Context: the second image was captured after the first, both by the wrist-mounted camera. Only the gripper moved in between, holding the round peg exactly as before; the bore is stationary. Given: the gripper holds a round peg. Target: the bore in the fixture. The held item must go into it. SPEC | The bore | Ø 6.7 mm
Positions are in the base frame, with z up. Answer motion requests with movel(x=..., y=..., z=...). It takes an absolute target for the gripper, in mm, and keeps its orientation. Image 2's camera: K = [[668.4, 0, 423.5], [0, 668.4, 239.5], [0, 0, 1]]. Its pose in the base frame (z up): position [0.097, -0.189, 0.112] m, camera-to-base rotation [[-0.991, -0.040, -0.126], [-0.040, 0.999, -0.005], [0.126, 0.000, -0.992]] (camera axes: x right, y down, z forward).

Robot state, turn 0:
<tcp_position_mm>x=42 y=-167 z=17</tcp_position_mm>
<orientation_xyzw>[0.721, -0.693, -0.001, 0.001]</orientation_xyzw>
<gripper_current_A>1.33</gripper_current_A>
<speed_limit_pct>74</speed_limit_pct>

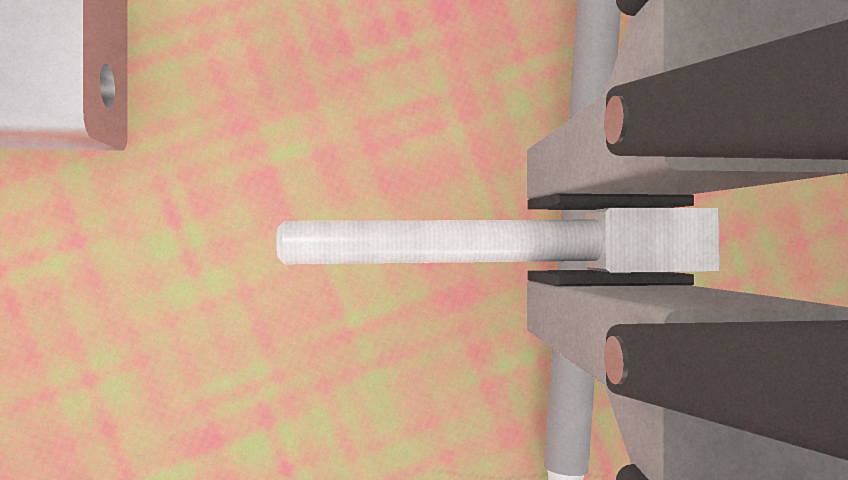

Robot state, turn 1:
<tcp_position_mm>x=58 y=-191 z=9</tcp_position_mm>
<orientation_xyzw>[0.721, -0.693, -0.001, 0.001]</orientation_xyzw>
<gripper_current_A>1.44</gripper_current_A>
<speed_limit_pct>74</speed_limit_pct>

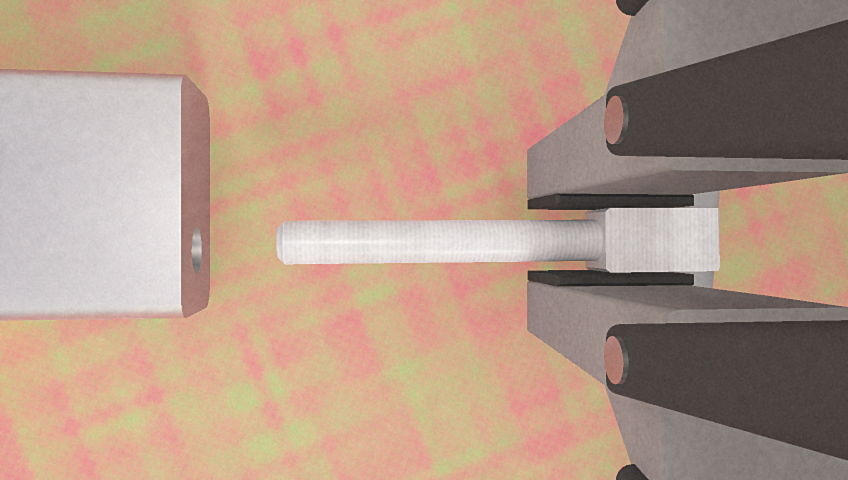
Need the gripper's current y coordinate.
-191
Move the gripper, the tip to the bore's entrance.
movel(x=69, y=-189, z=10)
